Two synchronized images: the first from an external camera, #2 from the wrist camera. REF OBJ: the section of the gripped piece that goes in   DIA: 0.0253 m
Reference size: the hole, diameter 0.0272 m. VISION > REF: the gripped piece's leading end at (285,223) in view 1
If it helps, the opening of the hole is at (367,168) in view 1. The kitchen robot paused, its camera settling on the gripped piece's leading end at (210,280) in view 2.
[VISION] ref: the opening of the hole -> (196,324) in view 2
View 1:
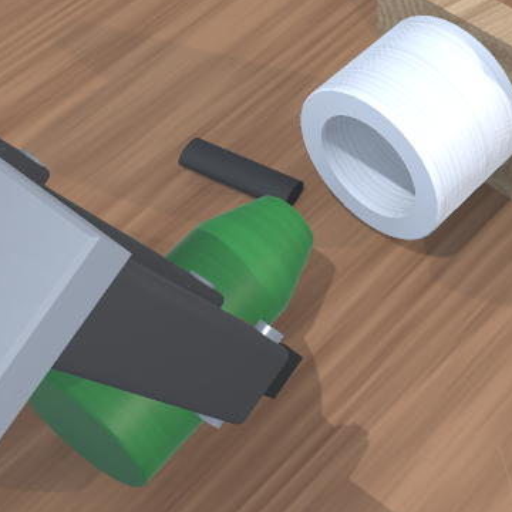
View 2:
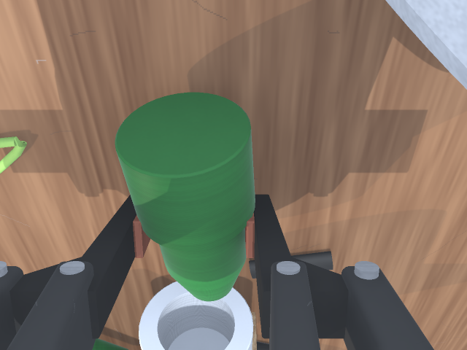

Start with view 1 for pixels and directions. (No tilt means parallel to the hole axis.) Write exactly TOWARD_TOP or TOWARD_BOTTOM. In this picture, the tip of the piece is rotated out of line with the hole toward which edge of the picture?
TOWARD_TOP
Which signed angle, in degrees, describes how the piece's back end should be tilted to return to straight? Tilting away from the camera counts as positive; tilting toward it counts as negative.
+2°
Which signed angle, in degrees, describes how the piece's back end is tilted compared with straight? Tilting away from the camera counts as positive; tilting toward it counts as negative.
-2°
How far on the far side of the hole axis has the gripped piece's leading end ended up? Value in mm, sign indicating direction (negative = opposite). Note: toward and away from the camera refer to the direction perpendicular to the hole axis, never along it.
+7
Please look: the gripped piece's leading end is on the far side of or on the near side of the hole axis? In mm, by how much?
far side, 7 mm
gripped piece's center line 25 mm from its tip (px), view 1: (209,299)
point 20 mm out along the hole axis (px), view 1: (306,221)
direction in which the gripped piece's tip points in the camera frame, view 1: [0.56, -0.68, 0.48]
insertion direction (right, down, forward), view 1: [0.62, -0.64, 0.45]
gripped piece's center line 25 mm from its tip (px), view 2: (201,231)
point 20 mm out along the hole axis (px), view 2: (192,293)
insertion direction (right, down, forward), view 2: [0.00, 0.73, 0.69]
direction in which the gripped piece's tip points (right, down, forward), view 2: [0.07, 0.72, 0.69]
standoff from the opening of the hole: 21 mm
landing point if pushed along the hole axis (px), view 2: (212,313)
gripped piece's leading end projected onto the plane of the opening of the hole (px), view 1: (348,168)
